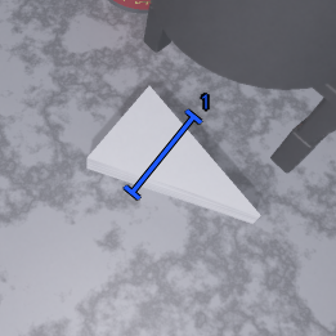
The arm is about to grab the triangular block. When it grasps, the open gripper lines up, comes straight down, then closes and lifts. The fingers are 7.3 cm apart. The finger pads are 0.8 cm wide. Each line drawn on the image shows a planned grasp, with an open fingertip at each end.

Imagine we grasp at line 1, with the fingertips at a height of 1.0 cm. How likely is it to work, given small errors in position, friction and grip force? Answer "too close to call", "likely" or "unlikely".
likely
